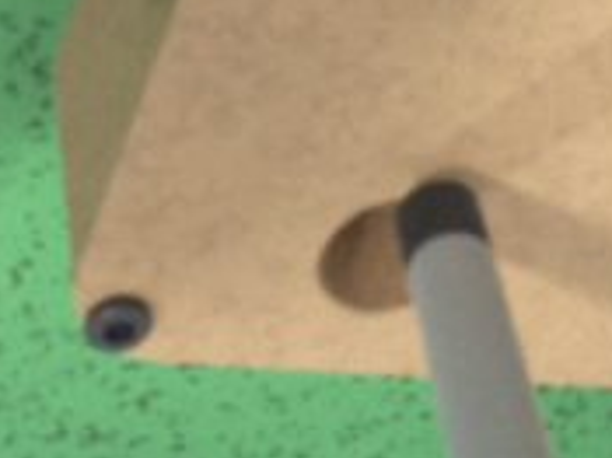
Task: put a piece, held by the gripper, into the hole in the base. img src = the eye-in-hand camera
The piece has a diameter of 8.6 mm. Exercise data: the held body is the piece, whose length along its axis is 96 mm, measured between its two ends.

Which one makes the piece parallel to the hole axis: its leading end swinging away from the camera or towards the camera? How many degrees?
7.8 deg towards

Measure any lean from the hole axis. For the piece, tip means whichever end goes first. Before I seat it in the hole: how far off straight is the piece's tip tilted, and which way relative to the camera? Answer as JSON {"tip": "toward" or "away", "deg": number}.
{"tip": "away", "deg": 7.8}

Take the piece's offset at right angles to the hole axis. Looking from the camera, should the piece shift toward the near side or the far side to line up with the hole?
Far side

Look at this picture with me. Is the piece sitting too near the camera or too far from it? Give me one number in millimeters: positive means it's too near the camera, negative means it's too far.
+7.7 mm

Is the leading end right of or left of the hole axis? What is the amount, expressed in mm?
5.2 mm right

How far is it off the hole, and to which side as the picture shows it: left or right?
5.2 mm to the right

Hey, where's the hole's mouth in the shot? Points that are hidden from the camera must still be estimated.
(395, 258)

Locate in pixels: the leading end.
(435, 209)

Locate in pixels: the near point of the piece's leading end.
(428, 183)

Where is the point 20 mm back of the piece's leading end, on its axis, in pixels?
(471, 345)

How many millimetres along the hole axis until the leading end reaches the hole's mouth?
2.7 mm

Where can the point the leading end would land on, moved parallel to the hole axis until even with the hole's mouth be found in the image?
(429, 190)
